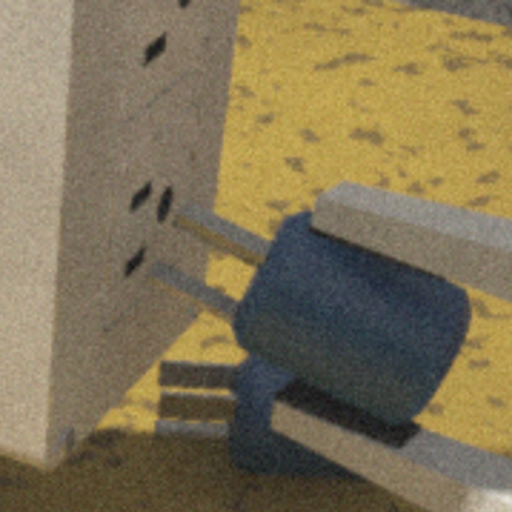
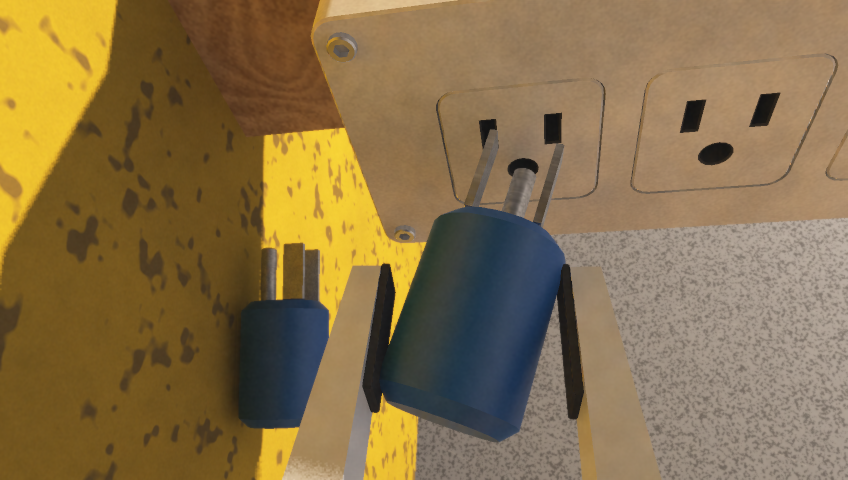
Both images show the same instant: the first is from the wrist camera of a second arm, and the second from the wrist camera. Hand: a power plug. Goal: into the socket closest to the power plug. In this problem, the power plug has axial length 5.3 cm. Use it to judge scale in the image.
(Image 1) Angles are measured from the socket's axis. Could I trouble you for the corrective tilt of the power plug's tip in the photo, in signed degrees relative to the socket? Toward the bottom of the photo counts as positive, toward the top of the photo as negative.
+10°
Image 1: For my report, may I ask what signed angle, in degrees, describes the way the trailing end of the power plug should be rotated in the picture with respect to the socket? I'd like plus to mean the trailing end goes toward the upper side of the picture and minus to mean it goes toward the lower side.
+10°
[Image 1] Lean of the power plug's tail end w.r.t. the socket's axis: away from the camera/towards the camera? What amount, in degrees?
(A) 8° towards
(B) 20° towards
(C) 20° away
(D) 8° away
C
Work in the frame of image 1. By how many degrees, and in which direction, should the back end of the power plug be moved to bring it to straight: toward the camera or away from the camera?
20°, toward the camera
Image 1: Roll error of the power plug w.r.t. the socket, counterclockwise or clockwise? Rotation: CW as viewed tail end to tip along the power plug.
Clockwise
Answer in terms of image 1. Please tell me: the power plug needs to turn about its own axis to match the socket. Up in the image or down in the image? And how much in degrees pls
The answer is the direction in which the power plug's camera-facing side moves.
Down, 5°
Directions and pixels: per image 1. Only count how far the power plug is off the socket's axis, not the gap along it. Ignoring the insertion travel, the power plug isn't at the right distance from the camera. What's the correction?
Move it farther from the camera.
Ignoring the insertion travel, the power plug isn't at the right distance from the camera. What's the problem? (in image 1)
It's too close to the camera.
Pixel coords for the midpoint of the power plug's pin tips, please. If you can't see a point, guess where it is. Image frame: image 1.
x=170, y=227
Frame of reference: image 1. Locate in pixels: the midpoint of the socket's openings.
x=150, y=217
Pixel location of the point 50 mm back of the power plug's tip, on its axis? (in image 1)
x=425, y=355
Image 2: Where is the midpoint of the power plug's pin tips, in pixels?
x=526, y=158
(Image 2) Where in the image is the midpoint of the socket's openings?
x=521, y=149
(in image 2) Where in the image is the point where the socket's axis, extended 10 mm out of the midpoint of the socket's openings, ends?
x=523, y=186
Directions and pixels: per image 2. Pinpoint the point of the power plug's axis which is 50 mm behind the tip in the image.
x=448, y=402
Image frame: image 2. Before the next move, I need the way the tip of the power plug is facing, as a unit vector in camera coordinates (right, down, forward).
[0.33, -0.89, 0.33]
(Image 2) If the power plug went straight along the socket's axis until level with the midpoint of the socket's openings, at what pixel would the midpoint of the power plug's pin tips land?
x=525, y=140
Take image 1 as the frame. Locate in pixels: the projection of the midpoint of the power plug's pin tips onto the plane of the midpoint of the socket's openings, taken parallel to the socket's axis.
x=144, y=219
